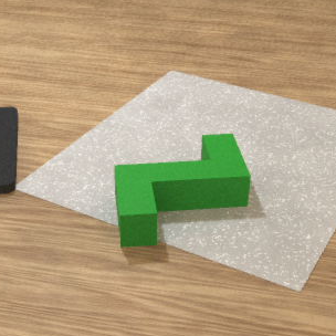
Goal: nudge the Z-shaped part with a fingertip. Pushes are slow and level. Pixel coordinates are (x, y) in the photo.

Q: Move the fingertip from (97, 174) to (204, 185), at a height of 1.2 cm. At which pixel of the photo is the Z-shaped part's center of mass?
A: (181, 185)

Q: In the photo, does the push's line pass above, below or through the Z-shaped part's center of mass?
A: Through it

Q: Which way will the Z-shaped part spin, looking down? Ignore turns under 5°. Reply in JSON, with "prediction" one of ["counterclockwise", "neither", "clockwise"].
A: {"prediction": "neither"}
